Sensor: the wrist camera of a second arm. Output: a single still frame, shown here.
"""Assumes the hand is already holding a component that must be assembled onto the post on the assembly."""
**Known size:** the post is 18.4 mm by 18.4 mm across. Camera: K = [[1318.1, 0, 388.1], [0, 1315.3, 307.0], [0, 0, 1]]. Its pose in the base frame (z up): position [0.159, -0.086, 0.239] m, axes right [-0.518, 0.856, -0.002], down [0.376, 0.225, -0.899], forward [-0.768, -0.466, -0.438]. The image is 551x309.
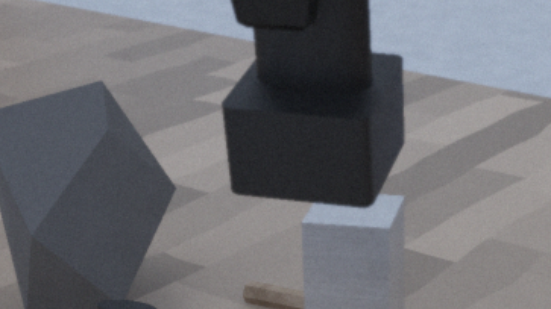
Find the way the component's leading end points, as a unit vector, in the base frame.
[-0.15, -0.06, -0.99]
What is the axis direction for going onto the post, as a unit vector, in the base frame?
[0.00, 0.00, -1.00]
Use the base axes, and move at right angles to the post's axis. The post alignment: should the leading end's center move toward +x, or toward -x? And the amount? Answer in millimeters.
-x, 15.1 mm
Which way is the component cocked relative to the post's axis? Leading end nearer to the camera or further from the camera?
Further
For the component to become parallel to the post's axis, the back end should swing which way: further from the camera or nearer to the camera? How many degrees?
Further, 9.3°
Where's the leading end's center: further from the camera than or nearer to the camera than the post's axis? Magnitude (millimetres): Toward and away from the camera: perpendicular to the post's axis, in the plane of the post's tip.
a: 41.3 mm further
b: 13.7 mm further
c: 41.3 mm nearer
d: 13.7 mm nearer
d
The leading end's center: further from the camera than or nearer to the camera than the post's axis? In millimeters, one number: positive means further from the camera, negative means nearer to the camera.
-13.7
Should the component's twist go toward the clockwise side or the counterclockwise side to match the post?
counterclockwise
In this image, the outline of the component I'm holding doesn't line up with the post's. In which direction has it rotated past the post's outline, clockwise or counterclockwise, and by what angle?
Clockwise, 3.9°.
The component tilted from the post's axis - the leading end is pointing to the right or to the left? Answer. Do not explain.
Right
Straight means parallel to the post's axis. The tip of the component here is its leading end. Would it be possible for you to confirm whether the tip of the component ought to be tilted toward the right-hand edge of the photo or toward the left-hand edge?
It ought to be tilted toward the left-hand edge.
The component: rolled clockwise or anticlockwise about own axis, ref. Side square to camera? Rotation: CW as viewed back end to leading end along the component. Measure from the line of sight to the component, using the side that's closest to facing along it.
Clockwise
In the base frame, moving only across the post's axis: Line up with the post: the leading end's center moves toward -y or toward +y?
-y
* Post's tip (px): (354, 208)
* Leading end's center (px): (320, 166)
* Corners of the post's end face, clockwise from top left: (321, 190), (404, 196), (389, 228), (301, 222)
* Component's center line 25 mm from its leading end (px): (312, 48)
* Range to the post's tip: 27.8 cm
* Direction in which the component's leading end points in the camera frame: [0.03, 0.82, 0.58]
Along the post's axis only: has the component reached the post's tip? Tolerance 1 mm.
No
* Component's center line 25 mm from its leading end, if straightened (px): (317, 40)
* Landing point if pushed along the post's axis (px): (322, 234)
